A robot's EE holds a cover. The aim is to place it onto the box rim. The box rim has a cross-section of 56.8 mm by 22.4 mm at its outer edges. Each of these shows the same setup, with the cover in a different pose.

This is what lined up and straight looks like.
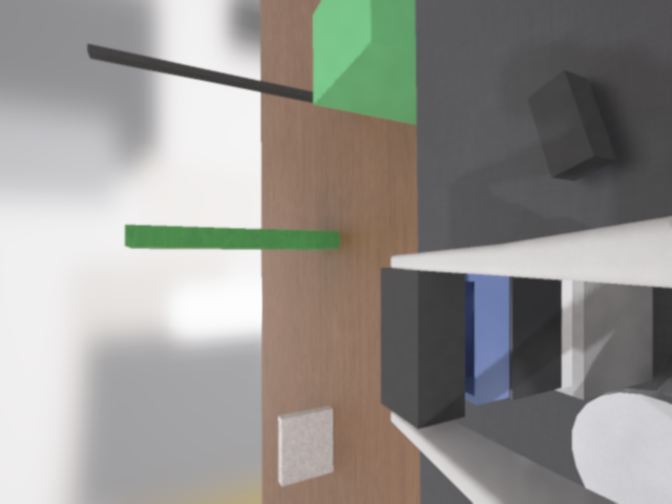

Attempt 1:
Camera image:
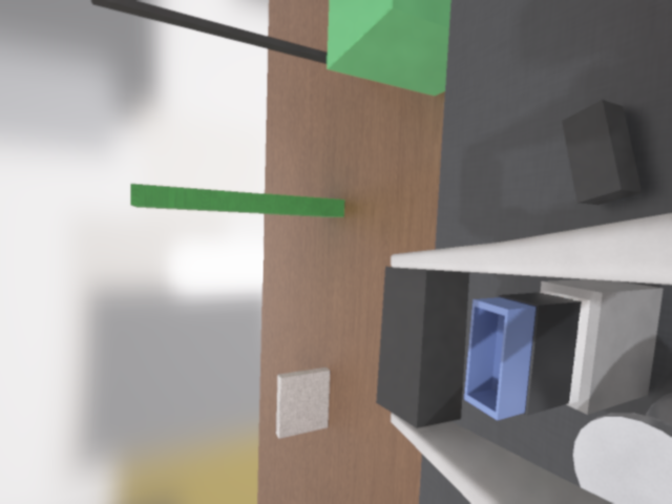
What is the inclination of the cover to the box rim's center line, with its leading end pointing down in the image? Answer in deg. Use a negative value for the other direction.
3
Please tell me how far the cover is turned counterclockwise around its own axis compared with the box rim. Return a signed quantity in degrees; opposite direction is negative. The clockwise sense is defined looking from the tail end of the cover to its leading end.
6
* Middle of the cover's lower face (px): (442, 338)
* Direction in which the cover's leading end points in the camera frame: [0.87, 0.08, 0.49]

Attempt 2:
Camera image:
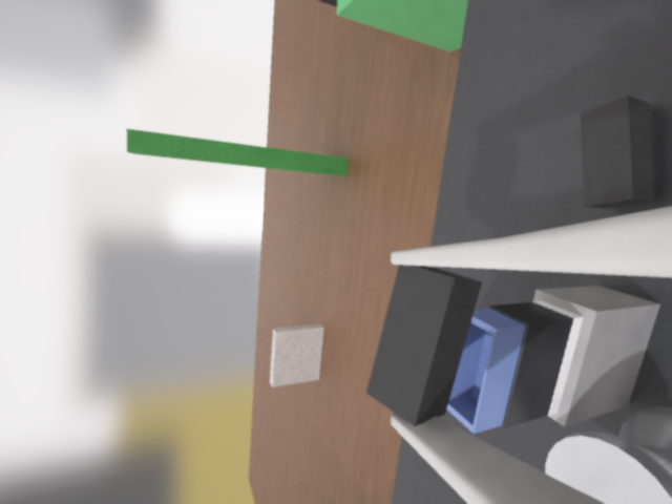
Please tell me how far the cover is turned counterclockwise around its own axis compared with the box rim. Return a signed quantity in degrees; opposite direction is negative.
2
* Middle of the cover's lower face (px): (437, 337)
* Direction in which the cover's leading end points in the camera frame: [0.71, 0.11, 0.69]

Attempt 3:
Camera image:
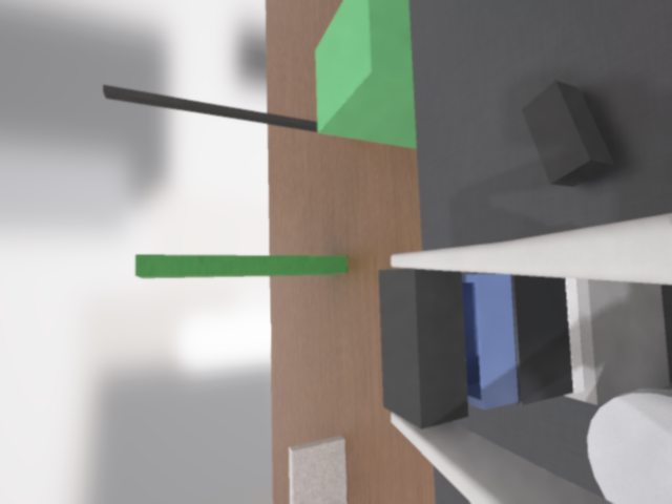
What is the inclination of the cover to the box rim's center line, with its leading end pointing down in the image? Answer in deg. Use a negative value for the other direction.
-1
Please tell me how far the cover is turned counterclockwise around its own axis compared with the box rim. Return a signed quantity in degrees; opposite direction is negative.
-1
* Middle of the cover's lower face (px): (443, 336)
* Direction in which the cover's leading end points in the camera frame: [0.90, 0.00, 0.44]

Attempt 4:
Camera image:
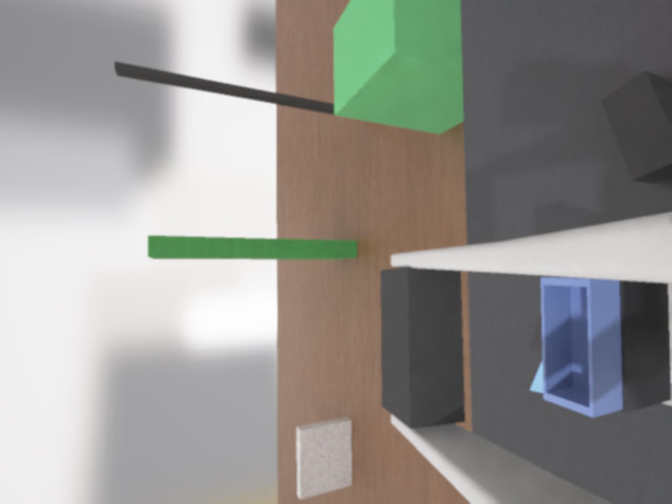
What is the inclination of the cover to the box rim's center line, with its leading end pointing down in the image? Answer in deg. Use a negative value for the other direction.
3
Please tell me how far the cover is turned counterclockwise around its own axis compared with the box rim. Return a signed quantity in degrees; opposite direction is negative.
3
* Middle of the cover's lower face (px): (444, 338)
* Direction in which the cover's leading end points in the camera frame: [0.96, 0.03, 0.30]

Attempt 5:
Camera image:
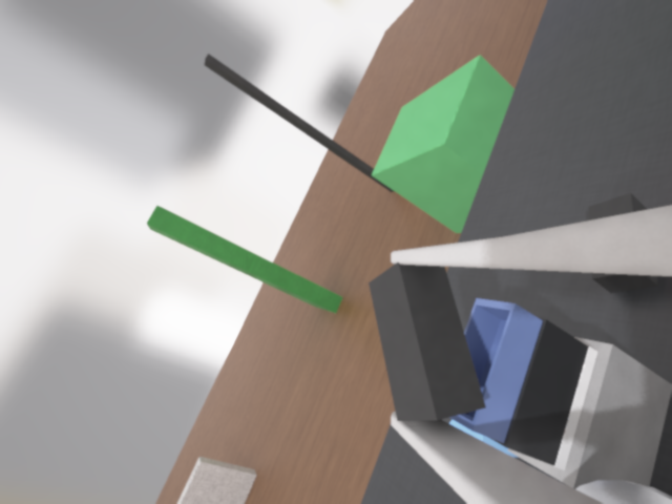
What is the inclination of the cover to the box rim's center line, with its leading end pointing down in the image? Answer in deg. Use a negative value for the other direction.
-26
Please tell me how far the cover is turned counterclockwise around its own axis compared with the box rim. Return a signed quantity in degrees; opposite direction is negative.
23
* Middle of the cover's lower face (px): (443, 335)
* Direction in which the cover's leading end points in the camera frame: [0.90, 0.00, 0.44]

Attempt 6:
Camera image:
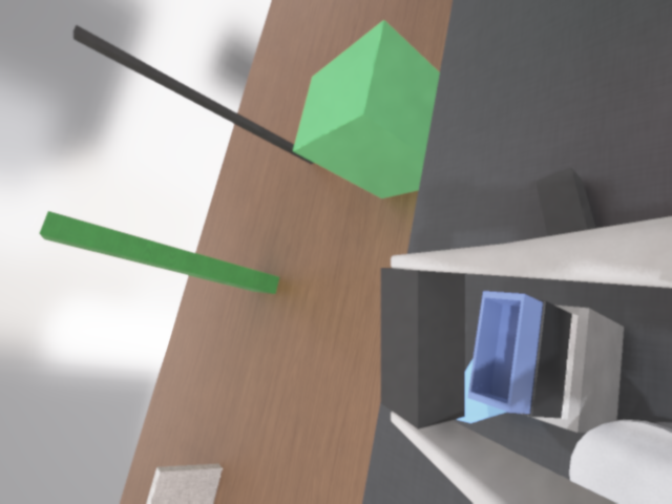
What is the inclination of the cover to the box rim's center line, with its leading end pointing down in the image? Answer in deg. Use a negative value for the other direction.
-17
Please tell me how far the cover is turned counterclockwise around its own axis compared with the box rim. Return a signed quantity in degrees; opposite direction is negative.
-2
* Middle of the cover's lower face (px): (443, 336)
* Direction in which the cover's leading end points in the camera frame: [0.90, 0.00, 0.44]

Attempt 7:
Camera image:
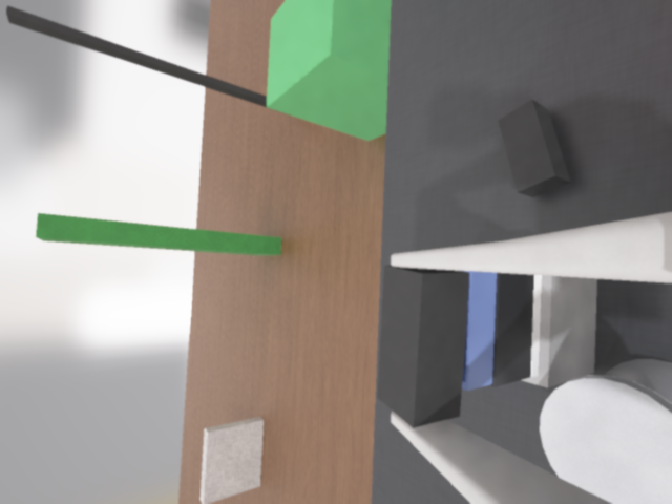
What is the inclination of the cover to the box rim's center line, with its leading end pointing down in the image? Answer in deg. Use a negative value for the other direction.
-1
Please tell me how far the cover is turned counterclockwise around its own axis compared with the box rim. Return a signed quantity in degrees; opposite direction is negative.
-5
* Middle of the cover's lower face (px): (443, 336)
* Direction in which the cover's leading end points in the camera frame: [0.90, 0.00, 0.44]
